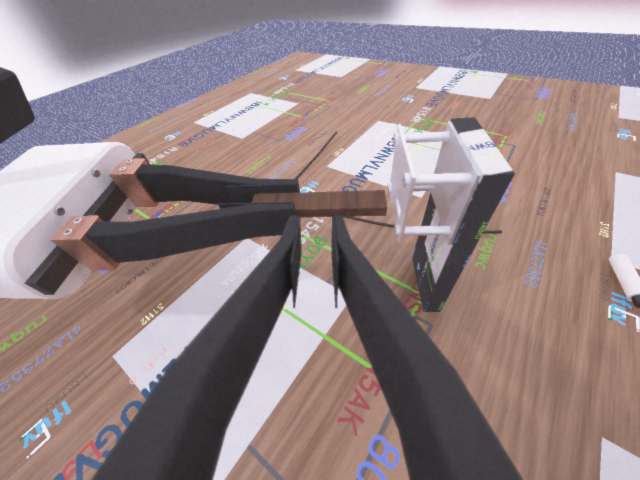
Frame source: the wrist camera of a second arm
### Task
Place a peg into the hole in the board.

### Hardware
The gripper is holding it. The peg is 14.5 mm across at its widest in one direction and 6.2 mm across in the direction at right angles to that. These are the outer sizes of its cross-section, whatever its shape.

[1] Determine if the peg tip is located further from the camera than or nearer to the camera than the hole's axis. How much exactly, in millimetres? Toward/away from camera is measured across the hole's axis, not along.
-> Can't tell exactly from this view: probably between 8.0 mm nearer and 5.0 mm further. I'd look again from closer, or from another side.

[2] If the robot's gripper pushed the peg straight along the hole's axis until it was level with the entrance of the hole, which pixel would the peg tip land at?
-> [397, 202]

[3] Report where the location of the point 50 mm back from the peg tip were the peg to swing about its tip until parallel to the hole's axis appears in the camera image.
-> [298, 204]

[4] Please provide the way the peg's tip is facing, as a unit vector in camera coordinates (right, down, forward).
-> [0.99, -0.01, -0.10]

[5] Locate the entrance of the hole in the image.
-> [398, 203]

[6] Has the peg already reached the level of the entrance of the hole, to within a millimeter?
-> No

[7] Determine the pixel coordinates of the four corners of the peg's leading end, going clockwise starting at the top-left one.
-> [384, 189], [387, 207], [386, 215], [383, 198]

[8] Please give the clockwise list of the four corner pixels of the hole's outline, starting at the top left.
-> [397, 189], [401, 208], [399, 218], [395, 199]

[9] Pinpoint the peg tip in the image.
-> [385, 202]
